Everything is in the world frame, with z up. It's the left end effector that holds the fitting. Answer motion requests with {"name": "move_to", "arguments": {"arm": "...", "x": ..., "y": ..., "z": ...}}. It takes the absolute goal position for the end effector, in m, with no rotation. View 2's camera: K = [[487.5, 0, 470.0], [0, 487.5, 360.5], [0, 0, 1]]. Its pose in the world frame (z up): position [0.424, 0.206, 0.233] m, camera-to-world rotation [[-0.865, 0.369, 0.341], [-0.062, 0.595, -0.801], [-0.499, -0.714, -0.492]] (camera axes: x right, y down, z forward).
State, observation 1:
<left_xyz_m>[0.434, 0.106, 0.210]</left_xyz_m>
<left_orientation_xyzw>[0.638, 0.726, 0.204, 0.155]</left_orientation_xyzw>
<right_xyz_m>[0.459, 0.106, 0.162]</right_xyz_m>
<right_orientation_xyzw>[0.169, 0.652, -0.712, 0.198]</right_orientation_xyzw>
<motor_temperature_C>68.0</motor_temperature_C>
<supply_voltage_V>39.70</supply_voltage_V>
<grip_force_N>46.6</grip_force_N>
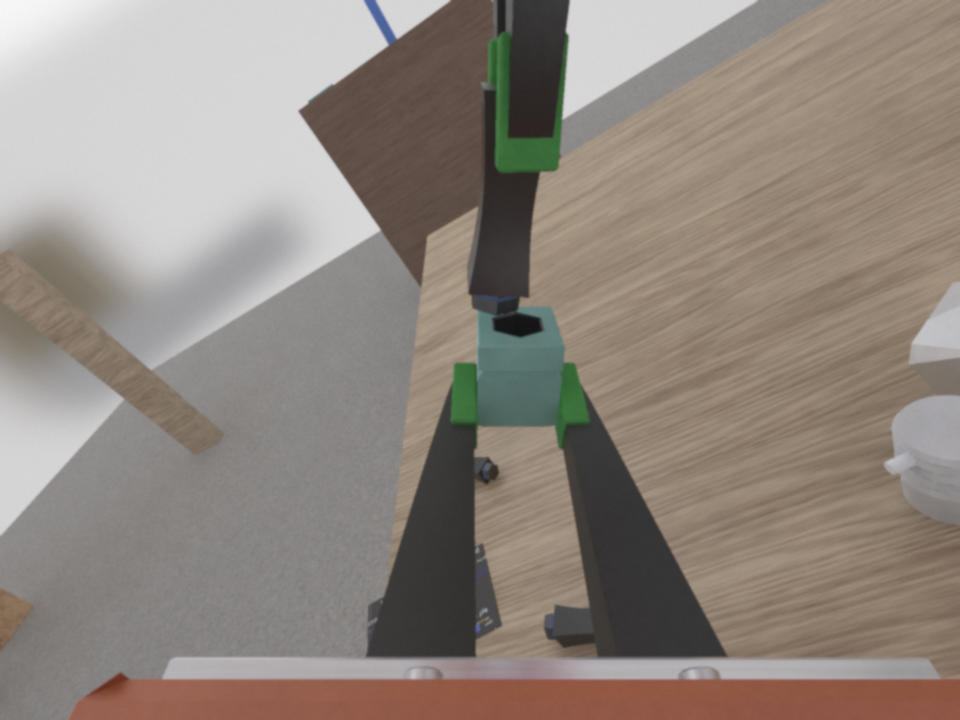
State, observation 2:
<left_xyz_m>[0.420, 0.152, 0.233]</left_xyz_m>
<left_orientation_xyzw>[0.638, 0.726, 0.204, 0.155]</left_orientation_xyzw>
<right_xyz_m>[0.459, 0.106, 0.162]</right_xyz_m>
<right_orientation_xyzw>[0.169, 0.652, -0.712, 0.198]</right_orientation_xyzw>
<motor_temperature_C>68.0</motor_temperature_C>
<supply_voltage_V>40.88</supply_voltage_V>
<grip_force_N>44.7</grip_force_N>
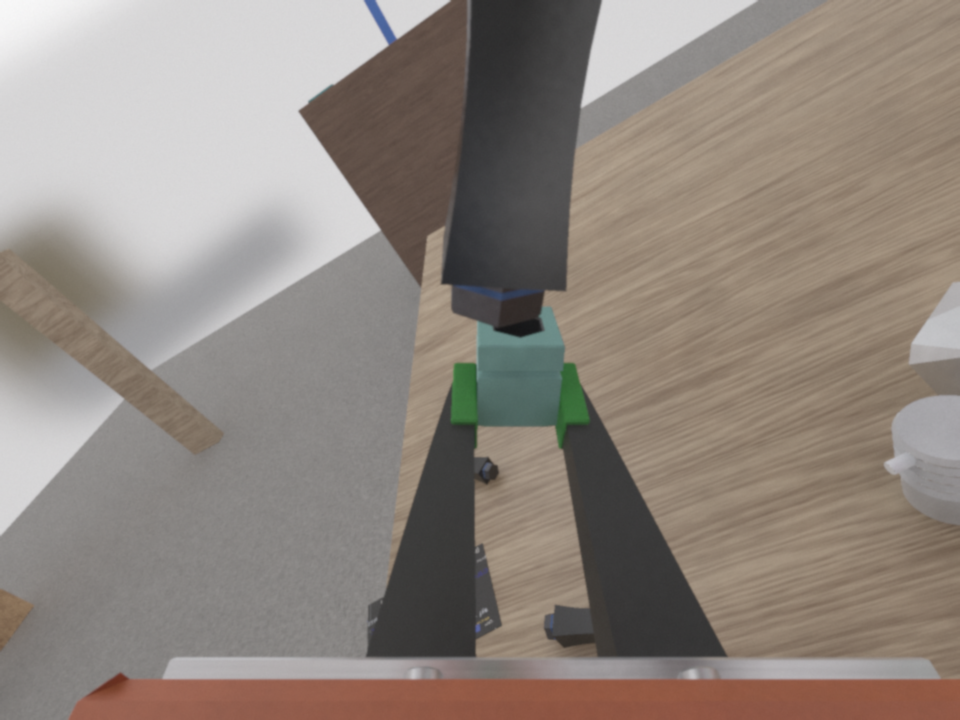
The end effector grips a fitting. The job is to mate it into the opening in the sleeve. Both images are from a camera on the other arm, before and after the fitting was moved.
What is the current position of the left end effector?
[0.420, 0.152, 0.233]
